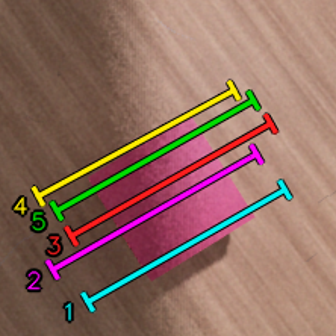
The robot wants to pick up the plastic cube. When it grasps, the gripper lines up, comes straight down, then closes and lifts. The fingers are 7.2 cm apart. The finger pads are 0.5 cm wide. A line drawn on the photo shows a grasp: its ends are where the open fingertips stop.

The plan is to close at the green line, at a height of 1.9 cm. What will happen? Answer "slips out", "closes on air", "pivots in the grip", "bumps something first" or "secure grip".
secure grip
